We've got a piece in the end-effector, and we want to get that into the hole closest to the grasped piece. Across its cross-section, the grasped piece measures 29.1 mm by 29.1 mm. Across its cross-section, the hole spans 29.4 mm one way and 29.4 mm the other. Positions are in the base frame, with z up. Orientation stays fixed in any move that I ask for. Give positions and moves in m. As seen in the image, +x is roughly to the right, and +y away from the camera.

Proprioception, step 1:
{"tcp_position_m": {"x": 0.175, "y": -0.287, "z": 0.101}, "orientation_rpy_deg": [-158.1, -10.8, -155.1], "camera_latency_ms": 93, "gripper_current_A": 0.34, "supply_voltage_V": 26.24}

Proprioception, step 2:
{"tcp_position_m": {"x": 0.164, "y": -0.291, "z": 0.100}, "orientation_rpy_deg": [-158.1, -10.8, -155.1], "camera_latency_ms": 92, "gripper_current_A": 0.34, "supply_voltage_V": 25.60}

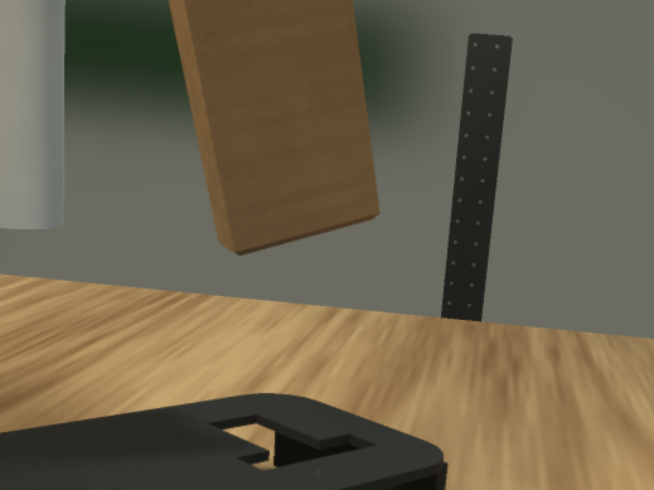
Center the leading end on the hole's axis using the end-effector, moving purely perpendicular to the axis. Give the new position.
{"x": 0.165, "y": -0.293, "z": 0.100}
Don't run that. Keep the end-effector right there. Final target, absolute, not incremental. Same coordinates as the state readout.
{"x": 0.164, "y": -0.291, "z": 0.100}
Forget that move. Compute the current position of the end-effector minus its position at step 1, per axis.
{"x": -0.011, "y": -0.004, "z": -0.001}
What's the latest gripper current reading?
0.34 A
